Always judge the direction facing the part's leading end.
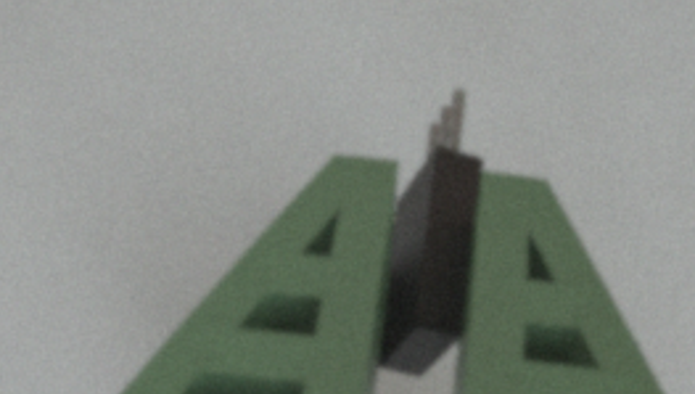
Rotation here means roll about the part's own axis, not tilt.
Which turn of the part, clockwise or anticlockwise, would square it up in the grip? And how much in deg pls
16.6 degrees clockwise
